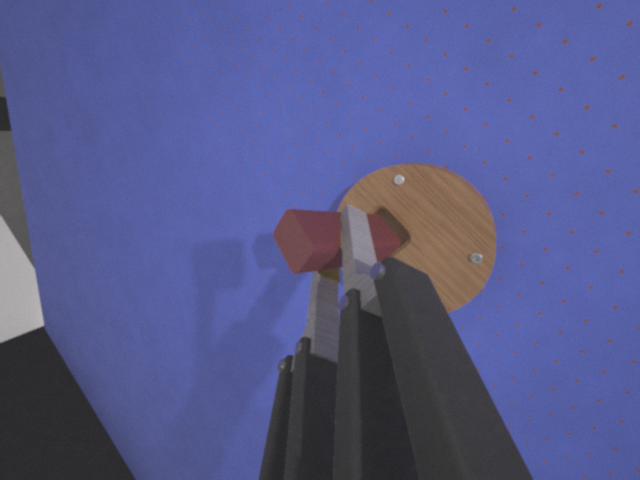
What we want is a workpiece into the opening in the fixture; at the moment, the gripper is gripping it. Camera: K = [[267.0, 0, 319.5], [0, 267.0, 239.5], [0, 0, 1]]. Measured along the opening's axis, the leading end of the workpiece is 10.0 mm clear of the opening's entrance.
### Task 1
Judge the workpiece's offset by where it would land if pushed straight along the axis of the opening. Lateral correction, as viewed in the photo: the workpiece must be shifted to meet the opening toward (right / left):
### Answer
Left

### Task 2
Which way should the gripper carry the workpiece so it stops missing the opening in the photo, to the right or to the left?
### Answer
It should carry it to the left.

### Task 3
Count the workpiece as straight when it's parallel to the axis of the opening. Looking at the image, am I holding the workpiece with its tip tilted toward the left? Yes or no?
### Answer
No

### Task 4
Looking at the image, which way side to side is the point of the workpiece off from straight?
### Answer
Right

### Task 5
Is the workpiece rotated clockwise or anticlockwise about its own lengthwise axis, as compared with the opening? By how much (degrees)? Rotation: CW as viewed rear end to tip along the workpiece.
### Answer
5° anticlockwise

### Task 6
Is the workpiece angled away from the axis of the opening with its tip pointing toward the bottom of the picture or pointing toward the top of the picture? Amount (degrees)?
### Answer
11° down

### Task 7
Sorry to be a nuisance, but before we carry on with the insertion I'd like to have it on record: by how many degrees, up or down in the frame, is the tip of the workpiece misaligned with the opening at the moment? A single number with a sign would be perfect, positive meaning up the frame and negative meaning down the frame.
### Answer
-11°
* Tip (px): [379, 237]
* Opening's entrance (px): [383, 232]
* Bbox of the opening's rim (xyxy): [359, 206, 410, 257]
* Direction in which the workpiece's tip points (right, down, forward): [0.73, -0.03, 0.68]
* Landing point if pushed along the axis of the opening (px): [385, 232]
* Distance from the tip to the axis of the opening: 1.3 mm
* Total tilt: 20°
